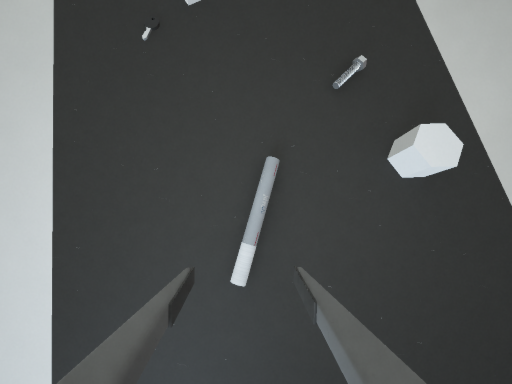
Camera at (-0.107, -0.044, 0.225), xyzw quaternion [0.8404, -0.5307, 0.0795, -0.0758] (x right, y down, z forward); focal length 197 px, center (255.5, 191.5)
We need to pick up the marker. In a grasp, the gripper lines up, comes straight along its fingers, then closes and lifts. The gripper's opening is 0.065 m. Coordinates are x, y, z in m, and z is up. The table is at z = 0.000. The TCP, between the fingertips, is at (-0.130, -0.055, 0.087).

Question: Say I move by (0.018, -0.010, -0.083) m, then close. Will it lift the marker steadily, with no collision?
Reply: Yes.

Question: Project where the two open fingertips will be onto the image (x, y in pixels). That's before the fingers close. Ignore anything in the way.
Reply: (229, 247) and (289, 247)
